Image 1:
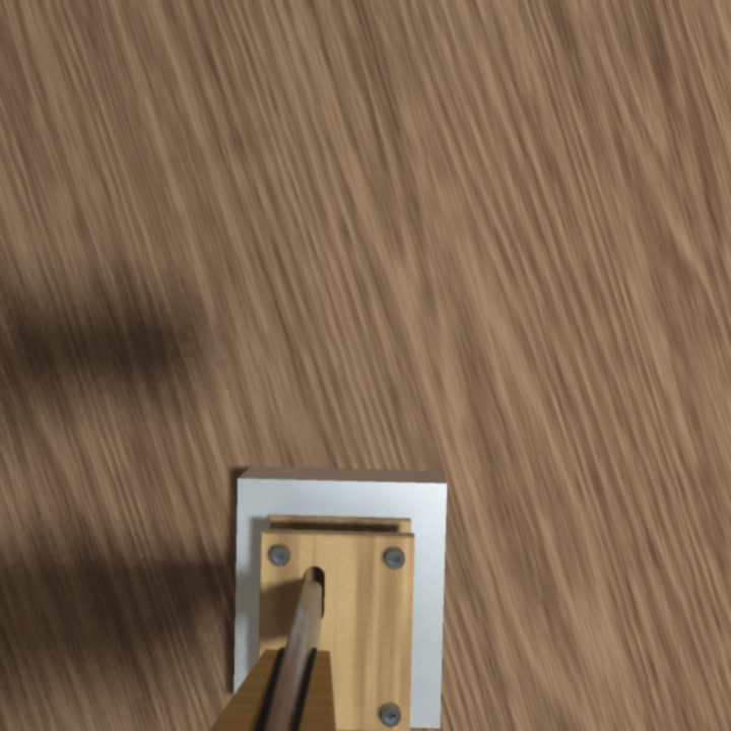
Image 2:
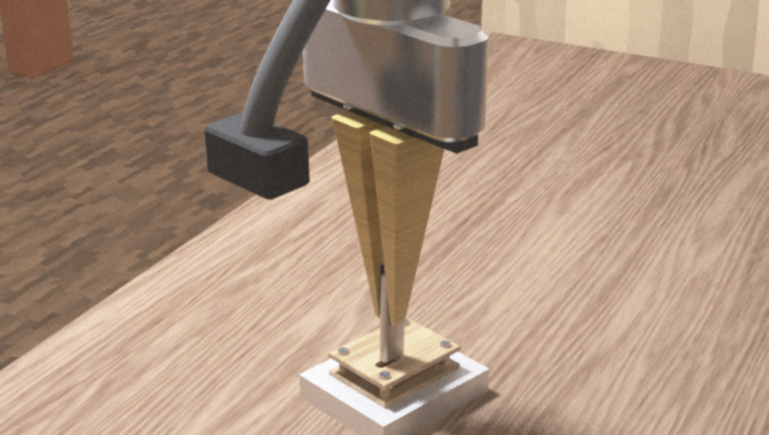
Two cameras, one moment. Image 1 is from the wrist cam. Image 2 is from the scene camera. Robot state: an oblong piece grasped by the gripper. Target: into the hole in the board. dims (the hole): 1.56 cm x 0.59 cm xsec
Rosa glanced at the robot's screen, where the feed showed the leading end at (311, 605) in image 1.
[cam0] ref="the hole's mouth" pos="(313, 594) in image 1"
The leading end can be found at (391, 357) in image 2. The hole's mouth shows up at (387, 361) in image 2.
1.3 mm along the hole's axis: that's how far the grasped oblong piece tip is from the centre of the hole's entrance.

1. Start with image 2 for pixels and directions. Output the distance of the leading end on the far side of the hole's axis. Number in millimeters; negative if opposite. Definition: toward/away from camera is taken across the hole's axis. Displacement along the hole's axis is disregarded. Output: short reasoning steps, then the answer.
Image 2: leading end at (391, 357), hole at (387, 361)
Image 1: leading end at (311, 605), hole at (313, 594)
Let g be the gap along the axis, d the offset away from image 2's camera, and s the offset to the right in image 2
s ≈ 1.9 mm
In image 2 it looks 1.9 mm out along the axis: 0.85 g + 0.53 d = 1.9
In image 1 it looks 0.2 mm across the axis (right is positive): 0.86 d - 0.52 s = 0.2
Solving: g = 1.4 mm, d = 1.4 mm
Answer: 1.4
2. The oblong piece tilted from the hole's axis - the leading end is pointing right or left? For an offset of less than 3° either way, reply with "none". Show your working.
Leading end at (391, 357)
10 mm back along its center line: (392, 340)
If it were straight, that would be at (391, 340)
The difference has a component of 0.4 px right
At about 1.98 px/mm, that's 0.4 / 1.98 = 0.2 mm
Its tail end leans asin(0.2 / 10) = 1° that way, so its leading end points left
Answer: none
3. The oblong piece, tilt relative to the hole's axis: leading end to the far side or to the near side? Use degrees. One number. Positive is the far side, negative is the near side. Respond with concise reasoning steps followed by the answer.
If it were straight, the oblong piece would be seen about 58° from end-on
It's seen about 60° from end-on
Its tail end leans 60 - 58 = 2° to the far side, so its leading end points to the near side
Answer: -2
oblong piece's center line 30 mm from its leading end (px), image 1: (291, 700)
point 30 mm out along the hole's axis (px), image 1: (293, 678)
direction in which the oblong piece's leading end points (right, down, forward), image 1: [0.00, -0.06, 1.00]
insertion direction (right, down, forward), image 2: [0.00, 0.90, 0.44]
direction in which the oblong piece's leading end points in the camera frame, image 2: [-0.02, 0.91, 0.41]
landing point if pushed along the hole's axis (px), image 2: (391, 359)
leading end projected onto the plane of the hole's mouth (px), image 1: (312, 602)
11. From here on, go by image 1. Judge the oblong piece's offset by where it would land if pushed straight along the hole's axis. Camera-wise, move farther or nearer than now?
Nearer
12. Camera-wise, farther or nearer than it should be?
Farther
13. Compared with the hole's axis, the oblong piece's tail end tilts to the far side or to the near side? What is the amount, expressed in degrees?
far side, 2°
